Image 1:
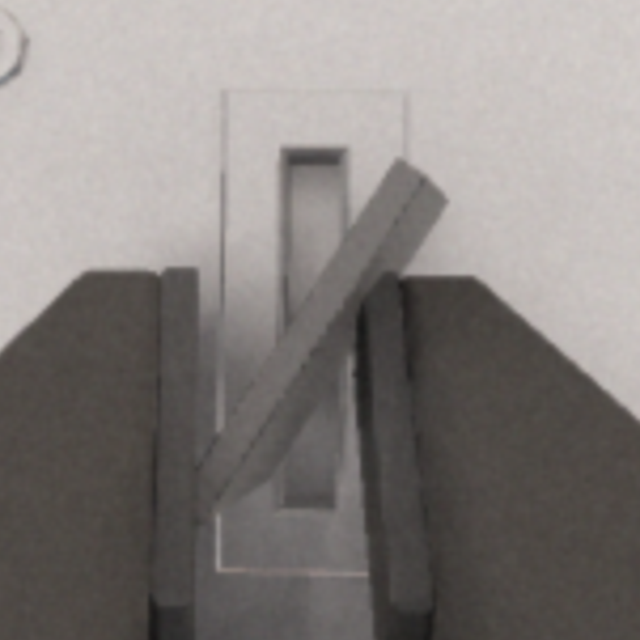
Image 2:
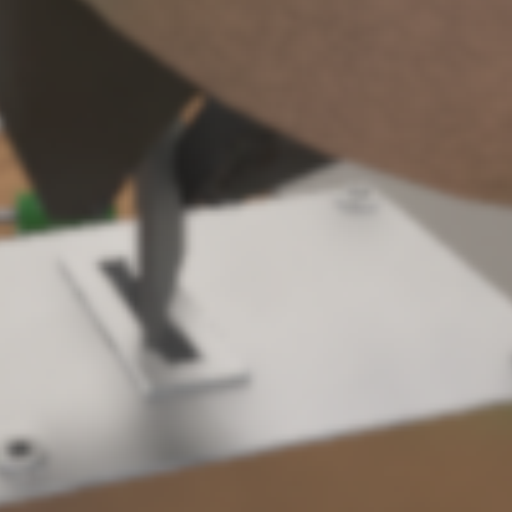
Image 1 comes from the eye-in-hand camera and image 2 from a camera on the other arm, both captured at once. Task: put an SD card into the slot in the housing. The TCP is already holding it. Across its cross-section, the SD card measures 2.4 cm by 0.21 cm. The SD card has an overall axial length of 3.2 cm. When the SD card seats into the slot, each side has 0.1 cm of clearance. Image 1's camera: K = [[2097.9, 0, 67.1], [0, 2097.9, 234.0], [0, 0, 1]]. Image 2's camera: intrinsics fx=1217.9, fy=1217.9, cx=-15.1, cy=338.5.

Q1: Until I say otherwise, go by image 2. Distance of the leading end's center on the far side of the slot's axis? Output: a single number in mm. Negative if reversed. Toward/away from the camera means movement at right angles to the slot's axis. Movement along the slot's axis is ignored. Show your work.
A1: Leading end at [165, 299], slot at [146, 307]
Gap along the axis ≈ 0.8 mm
Pushed straight in, it lands at [164, 304]
Its miss has a component of 4.0 px further from the camera
Scale that way ≈ 4.01 px/mm
Offset = 4.0 / 4.01 = 1.0 mm
Final answer: 1.0
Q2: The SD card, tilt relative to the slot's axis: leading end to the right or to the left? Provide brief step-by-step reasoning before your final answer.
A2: Leading end at [165, 299]
20 mm back along its center line: [161, 164]
If it were straight, that would be at [175, 161]
The difference has a component of 13.5 px to the left
At about 8.22 px/mm, that's 13.5 / 8.22 = 1.6 mm
Its rear end leans asin(1.6 / 20) = 5° that way, so its leading end points to the right
Final answer: Right
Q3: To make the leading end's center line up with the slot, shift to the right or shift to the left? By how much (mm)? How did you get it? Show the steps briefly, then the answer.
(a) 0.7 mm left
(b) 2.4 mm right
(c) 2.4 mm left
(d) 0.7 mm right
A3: Leading end at [165, 299], slot at [146, 307]
Gap along the axis ≈ 0.8 mm
Pushed straight in, it lands at [164, 304]
Its miss has a component of 18.0 px to the right
Scale that way ≈ 7.63 px/mm
Offset = 18.0 / 7.63 = 2.4 mm
Final answer: c
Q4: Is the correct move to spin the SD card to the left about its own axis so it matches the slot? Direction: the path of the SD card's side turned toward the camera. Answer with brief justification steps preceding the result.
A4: Across its leading end, its midline runs from [157, 298] to [173, 299]
Matched to the slot, that would run from [157, 301] to [172, 297]
So it's rolled about 32° to the left
Final answer: No
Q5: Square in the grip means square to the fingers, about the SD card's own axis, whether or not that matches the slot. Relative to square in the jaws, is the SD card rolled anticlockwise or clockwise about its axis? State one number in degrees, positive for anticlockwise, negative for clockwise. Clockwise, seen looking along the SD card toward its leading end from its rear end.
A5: -32
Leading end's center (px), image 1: [347, 333]
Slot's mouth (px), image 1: [311, 331]
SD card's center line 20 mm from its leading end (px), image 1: [319, 338]
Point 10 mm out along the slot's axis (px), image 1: [309, 334]
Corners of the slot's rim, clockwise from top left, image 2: [99, 262], [126, 258], [200, 358], [170, 363]
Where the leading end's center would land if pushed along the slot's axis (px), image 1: [347, 333]
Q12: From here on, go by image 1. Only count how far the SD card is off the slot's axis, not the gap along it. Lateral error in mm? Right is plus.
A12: 2.6 mm
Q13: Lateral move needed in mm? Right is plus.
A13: -2.6 mm
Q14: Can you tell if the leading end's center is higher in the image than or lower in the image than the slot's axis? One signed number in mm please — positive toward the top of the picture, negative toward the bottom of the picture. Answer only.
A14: -0.1
